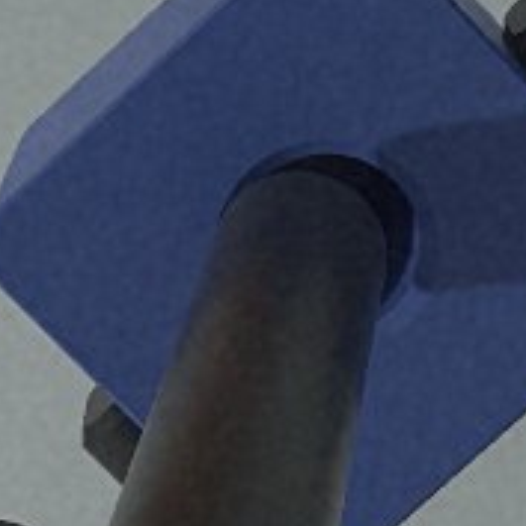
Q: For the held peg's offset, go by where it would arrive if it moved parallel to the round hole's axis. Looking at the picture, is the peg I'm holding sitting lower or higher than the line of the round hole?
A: higher
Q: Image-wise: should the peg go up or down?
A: Down
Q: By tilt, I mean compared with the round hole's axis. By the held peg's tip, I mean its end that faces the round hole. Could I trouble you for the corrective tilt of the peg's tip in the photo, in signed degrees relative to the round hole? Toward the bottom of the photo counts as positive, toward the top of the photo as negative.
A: +7°
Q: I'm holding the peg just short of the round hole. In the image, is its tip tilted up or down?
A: Up
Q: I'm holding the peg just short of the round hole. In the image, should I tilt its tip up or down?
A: Down
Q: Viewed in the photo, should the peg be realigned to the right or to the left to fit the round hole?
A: Right
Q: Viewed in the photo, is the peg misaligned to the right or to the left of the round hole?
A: Left
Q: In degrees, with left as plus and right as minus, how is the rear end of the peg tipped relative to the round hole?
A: +7°
